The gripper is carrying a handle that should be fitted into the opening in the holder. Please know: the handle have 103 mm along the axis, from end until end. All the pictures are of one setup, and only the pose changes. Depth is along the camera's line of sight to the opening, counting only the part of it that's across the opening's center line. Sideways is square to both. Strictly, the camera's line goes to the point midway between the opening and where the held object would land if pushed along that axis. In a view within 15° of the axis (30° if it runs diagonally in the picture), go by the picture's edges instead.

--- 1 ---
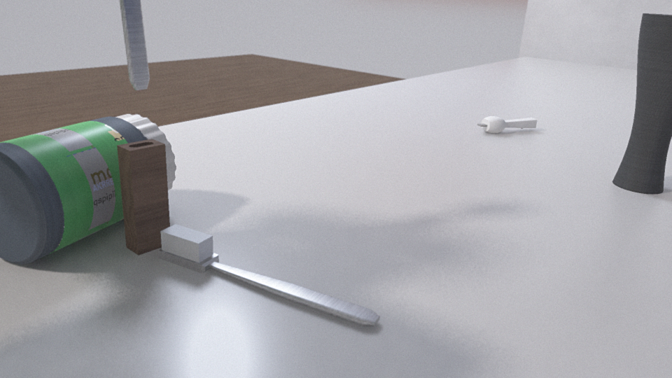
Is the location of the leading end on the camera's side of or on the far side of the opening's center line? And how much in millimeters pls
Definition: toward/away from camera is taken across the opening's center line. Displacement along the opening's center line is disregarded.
1.4 mm to the camera's side
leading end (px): (140, 89)
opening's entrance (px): (141, 144)
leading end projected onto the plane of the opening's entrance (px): (145, 145)
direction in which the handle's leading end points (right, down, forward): [0.01, 0.95, 0.30]

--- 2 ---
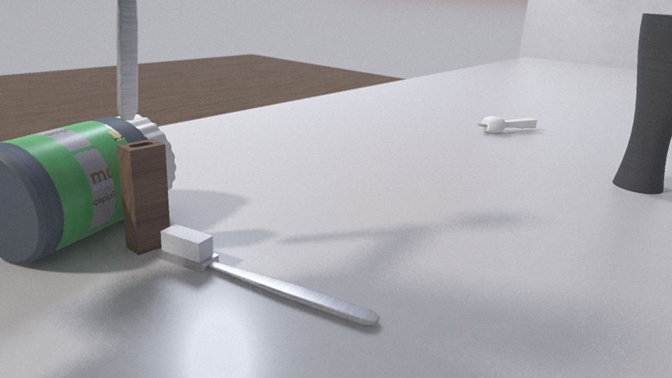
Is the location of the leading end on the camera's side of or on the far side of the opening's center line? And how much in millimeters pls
6.4 mm to the camera's side
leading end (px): (127, 120)
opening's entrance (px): (141, 144)
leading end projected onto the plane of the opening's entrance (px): (130, 149)
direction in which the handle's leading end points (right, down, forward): [-0.12, 0.94, 0.33]

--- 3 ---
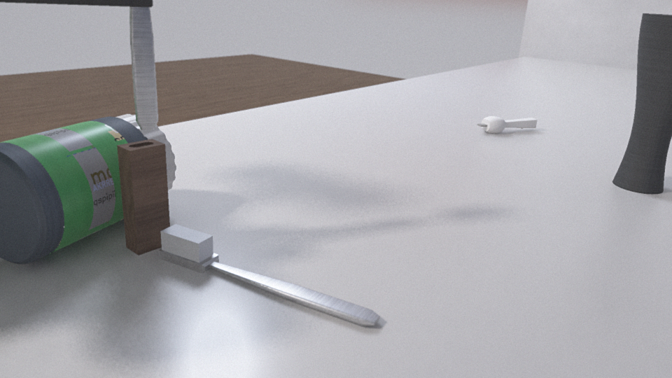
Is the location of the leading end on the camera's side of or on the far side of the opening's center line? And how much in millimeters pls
1.7 mm to the far side
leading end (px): (147, 129)
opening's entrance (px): (141, 144)
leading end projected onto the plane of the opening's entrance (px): (148, 143)
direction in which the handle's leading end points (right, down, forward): [-0.06, 0.93, 0.36]
